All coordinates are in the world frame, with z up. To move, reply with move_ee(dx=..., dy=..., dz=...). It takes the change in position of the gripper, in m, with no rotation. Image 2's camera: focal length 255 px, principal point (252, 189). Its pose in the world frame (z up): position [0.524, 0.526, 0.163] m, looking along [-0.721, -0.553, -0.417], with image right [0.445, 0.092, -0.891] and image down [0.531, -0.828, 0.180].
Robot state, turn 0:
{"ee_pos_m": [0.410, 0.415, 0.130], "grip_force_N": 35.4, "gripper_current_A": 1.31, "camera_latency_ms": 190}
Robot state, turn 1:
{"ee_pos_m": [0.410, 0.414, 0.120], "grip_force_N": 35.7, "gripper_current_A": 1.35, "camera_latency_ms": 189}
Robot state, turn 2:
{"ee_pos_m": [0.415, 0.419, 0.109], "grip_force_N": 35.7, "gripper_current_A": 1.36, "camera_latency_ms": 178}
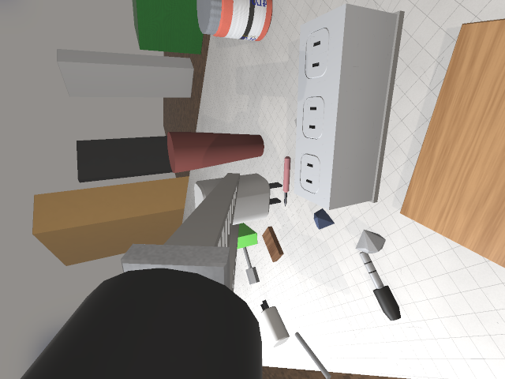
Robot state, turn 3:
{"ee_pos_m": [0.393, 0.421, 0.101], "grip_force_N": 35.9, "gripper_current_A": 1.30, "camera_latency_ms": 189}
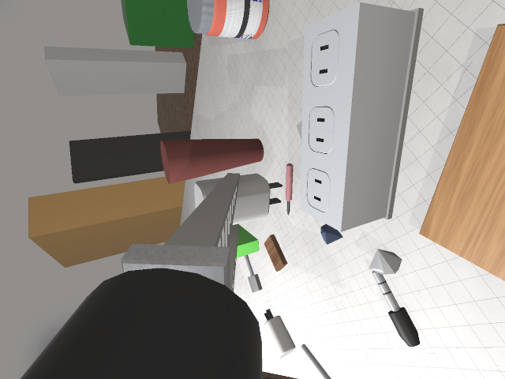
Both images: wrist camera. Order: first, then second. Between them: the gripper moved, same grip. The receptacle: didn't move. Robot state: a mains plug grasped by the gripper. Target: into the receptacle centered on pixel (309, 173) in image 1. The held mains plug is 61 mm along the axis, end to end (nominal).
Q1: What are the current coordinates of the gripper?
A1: [0.393, 0.421, 0.101]
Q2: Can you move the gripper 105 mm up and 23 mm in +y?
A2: move_ee(dx=0.000, dy=0.023, dz=0.105)
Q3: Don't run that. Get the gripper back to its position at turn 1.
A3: move_ee(dx=0.017, dy=-0.007, dz=0.019)
